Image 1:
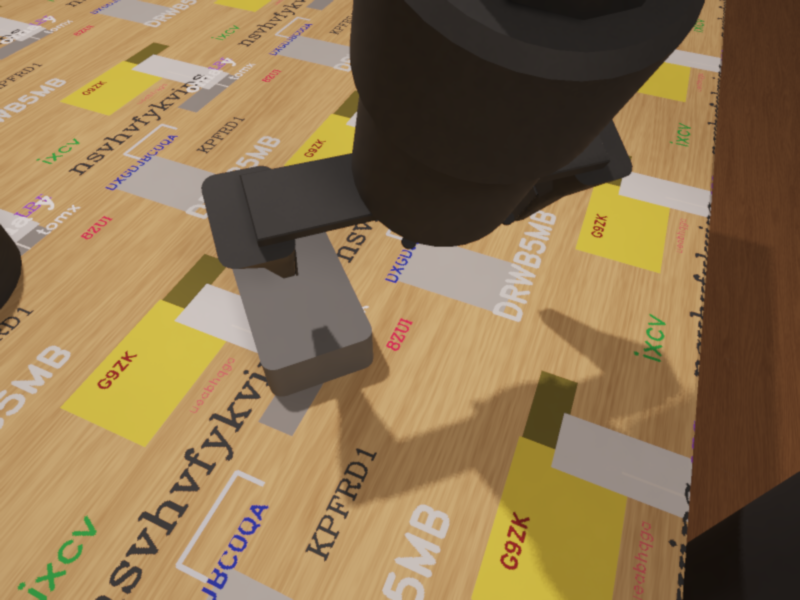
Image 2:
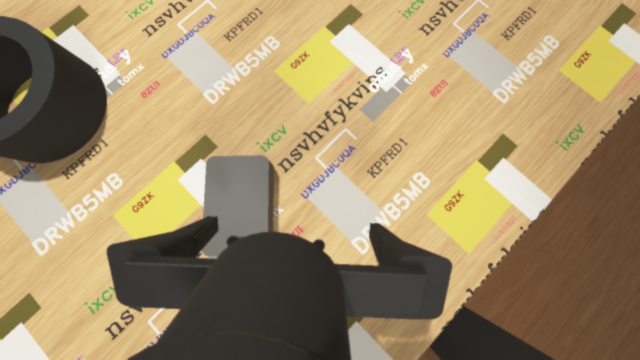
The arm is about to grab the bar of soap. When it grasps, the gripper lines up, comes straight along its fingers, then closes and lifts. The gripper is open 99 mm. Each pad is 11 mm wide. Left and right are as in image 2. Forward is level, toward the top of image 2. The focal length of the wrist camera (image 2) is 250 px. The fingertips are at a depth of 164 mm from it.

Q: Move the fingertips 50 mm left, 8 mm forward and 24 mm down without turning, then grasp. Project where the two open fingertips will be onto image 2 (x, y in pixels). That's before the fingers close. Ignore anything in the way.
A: [165, 212] and [296, 217]

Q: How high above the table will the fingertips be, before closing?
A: 33 mm

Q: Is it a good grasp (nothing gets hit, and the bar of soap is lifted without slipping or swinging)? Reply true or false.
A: false
